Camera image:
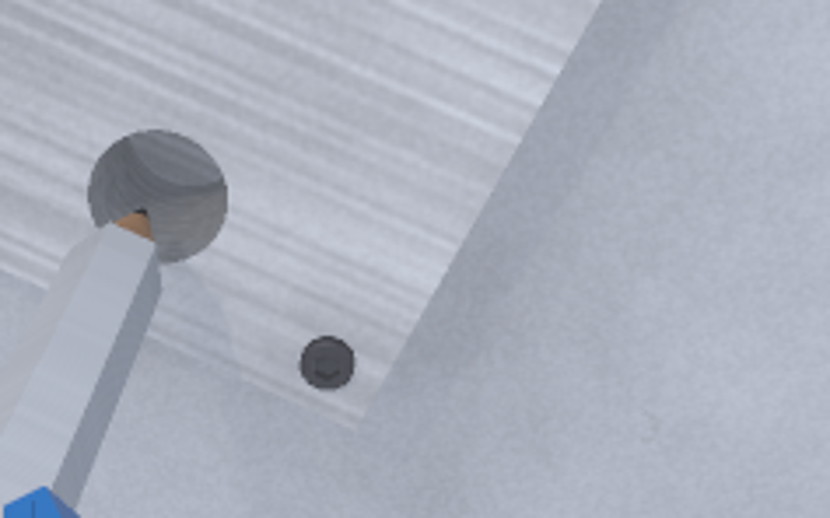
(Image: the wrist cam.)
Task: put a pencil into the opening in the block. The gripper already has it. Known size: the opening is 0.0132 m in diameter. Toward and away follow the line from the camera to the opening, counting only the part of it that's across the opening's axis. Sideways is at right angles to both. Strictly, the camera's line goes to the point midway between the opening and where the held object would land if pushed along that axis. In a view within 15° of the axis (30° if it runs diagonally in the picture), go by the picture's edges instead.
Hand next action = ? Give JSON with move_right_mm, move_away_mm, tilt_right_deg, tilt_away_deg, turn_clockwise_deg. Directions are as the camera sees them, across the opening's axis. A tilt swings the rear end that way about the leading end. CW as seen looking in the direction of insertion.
{"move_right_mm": 0.7, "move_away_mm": -0.4, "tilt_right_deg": 0, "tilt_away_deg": 0, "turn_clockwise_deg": 0}

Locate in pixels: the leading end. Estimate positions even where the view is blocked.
(142, 213)

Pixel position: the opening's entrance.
(157, 198)

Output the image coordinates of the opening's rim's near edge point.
(185, 136)

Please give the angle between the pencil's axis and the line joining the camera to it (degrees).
23°

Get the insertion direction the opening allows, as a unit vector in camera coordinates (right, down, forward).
[0.24, -0.45, 0.86]

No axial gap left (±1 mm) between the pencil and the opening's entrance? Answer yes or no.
No

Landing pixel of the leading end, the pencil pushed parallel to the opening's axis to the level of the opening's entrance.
(149, 198)
